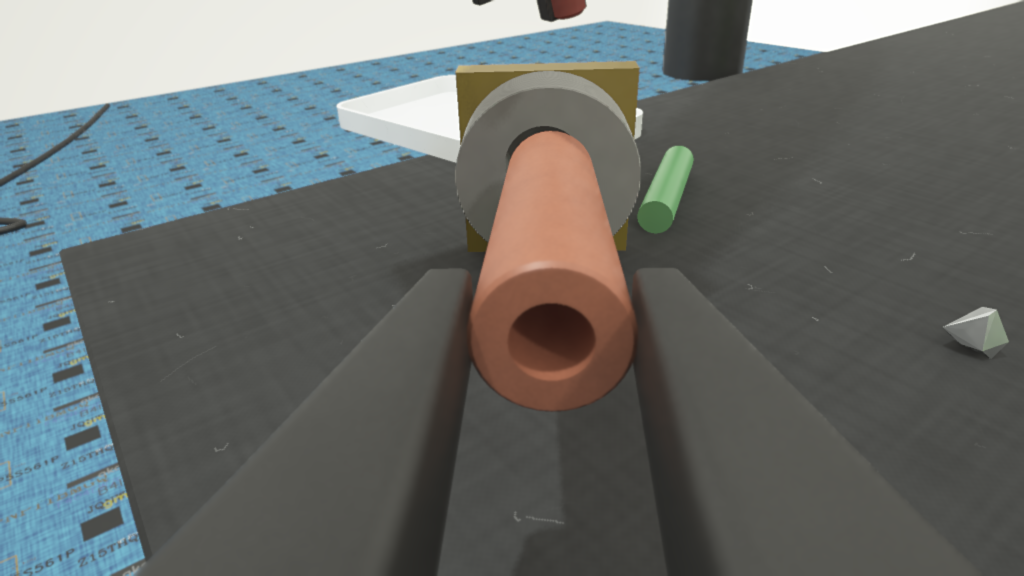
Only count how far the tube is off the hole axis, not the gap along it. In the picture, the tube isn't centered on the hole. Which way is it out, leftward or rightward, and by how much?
Rightward, 2 mm
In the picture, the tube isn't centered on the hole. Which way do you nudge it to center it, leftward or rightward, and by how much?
Leftward, 2 mm
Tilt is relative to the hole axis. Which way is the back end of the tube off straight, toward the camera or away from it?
Toward the camera, by 7°.
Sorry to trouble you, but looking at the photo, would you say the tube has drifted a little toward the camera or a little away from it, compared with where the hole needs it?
toward
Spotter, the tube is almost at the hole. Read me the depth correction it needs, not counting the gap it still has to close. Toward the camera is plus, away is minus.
-5 mm
